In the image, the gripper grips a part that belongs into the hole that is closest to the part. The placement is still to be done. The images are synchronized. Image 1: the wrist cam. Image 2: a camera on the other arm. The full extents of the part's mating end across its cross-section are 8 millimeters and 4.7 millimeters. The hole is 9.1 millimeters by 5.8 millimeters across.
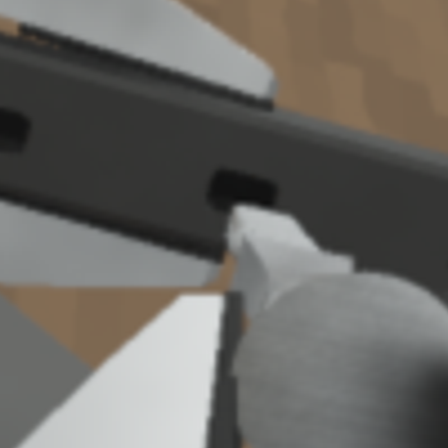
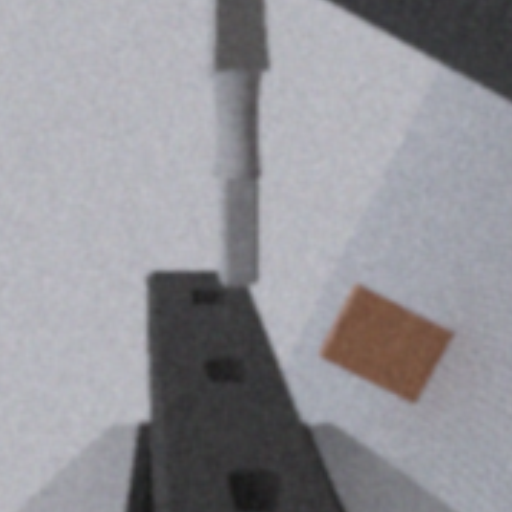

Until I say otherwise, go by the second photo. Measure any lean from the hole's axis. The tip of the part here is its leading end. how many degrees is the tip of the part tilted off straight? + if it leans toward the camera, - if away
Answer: +7°
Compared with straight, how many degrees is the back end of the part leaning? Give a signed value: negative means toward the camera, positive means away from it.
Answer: +7°
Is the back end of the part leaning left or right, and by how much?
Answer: Left, 2°
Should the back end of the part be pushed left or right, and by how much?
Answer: Right, 2°
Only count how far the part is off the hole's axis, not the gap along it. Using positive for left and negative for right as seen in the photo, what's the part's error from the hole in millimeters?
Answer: -1.2 mm
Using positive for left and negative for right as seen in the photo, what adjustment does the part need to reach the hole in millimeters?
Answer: +1.2 mm
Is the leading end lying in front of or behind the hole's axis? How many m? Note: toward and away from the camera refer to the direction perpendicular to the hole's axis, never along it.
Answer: 0.0032 m behind
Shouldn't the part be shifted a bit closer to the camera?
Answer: Yes
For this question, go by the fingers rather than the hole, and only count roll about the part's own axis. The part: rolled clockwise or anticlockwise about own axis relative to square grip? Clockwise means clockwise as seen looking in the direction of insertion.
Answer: Clockwise
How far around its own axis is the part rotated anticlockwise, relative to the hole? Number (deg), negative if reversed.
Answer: 1
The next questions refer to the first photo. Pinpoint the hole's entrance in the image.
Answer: (241, 196)
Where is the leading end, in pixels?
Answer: (260, 228)
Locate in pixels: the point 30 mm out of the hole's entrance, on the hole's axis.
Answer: (235, 238)
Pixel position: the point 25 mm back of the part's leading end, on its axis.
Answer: (287, 274)
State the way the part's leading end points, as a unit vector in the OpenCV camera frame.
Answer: [-0.12, -0.23, 0.97]
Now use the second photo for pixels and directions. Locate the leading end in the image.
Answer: (238, 281)
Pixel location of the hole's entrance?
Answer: (227, 369)
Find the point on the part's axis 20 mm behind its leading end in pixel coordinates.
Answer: (237, 127)
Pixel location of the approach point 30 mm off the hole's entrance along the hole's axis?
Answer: (231, 146)
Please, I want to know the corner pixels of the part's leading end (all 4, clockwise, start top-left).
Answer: (218, 277), (251, 276), (259, 285), (224, 286)
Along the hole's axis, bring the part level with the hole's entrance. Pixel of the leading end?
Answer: (236, 361)
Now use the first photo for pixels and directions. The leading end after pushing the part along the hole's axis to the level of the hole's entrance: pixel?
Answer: (261, 213)
